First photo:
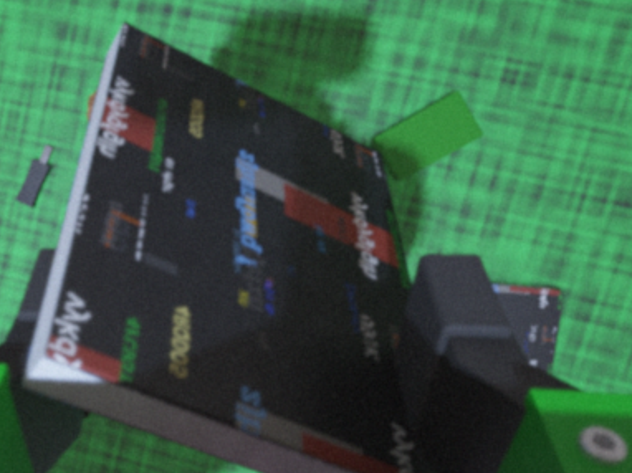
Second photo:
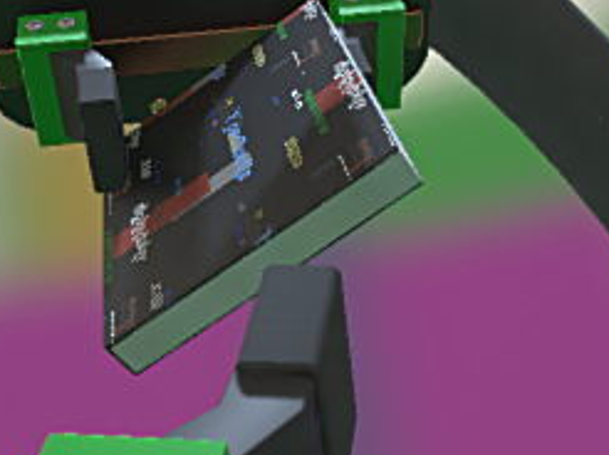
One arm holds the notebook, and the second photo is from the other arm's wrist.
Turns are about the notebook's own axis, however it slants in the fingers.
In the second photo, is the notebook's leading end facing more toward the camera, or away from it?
toward
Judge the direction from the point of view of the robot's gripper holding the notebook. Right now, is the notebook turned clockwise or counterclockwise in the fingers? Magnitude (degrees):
clockwise, 31.6 deg
